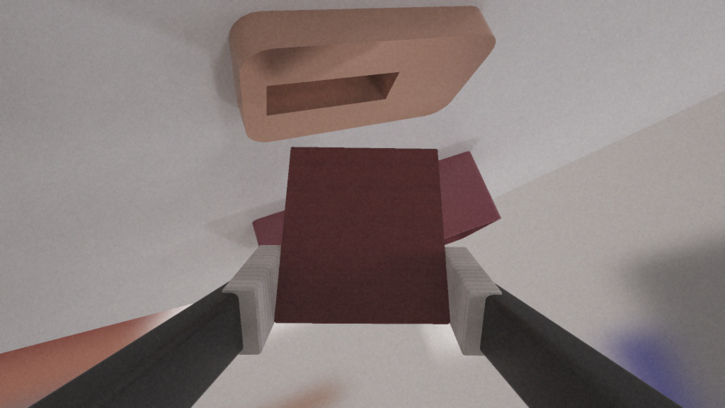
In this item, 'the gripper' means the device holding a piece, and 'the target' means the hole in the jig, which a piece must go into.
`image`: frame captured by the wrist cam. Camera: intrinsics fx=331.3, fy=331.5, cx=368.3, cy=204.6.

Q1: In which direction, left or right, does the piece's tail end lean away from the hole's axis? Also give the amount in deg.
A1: 19° left
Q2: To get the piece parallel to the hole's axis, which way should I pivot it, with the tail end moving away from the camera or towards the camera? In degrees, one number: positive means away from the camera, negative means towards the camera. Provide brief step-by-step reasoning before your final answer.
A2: If it were straight, the piece would be seen about 69° from end-on
It's seen about 62° from end-on
Its tail end leans 69 - 62 = 7° towards the camera, so its leading end points away from the camera
Final answer: 7
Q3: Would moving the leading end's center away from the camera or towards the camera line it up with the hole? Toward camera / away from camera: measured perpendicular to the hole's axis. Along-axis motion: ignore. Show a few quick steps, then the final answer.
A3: Leading end at [364, 158], hole at [333, 93]
Gap along the axis ≈ 32.5 mm
Pushed straight in, it lands at [339, 93]
Its miss has a component of 1.9 px away from the camera
Scale that way ≈ 1.31 px/mm
Offset = 1.9 / 1.31 = 1.5 mm
Final answer: towards
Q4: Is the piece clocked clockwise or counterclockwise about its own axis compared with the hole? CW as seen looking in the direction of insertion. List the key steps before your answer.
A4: Across its leading end, its midline runs from [296, 157] to [431, 159]
Matched to the hole, that would run from [295, 148] to [426, 166]
So it's rolled about 15° counterclockwise
Final answer: counterclockwise
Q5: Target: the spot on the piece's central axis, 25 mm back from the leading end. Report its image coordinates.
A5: [363, 215]
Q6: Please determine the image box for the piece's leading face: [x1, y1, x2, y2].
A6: [292, 146, 435, 168]
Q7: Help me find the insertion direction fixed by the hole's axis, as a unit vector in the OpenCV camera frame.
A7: [-0.34, -0.91, 0.24]
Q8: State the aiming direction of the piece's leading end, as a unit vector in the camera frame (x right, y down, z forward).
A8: [0.01, -0.94, 0.34]
